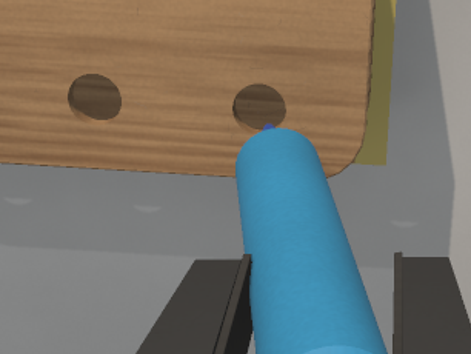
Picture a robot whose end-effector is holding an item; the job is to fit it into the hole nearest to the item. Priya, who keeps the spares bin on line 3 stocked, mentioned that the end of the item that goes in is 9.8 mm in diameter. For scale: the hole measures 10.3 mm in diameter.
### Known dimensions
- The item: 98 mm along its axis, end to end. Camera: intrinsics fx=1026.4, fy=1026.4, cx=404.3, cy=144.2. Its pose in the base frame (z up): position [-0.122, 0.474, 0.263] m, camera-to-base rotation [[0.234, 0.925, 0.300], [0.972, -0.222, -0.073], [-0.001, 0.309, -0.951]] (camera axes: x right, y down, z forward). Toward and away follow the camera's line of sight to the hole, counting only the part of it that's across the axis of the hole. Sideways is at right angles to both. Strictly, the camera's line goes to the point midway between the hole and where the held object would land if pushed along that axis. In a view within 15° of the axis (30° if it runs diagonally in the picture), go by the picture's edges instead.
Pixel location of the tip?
(268, 128)
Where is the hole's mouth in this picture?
(259, 109)
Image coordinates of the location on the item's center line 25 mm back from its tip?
(278, 172)
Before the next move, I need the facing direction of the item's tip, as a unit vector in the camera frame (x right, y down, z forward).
[-0.19, -0.31, 0.93]
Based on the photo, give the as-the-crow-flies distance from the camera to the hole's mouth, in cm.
20.0 cm
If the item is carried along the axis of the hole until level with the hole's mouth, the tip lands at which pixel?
(269, 126)
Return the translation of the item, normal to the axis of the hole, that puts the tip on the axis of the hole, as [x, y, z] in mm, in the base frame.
[-3.6, -1.1, 0.0]
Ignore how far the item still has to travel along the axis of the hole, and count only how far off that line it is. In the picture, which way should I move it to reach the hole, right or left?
left
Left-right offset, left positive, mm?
-3.1 mm
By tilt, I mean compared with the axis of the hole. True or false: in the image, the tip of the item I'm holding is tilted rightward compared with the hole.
False
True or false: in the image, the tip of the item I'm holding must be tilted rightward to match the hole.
True
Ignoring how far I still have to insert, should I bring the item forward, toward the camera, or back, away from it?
I should bring it forward.
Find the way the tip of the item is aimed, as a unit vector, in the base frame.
[-0.06, -0.18, -0.98]
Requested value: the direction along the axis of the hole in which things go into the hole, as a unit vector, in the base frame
[0.00, 0.00, -1.00]
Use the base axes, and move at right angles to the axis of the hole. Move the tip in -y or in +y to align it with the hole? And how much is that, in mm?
1.1 mm -y
